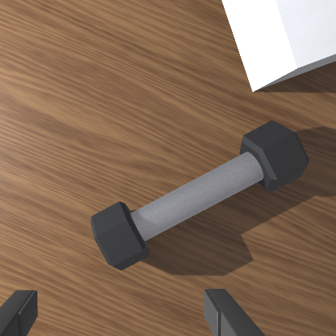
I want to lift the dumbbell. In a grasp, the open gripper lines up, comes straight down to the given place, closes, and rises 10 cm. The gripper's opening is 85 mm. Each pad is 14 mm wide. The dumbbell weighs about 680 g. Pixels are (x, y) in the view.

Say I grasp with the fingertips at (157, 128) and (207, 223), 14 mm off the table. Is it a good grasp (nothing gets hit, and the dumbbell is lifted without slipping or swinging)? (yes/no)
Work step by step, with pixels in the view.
Way in: clear.
The fingers overlap it by 19 mm from their tips.
Width at the pads: 23 mm
Once gripped, the pads press on it head-on.
Weight: about 680 g
Center of mass: (195, 196), 1 mm horizontally from the middle of where it's gripped
The pads can hold that.
Answer: yes
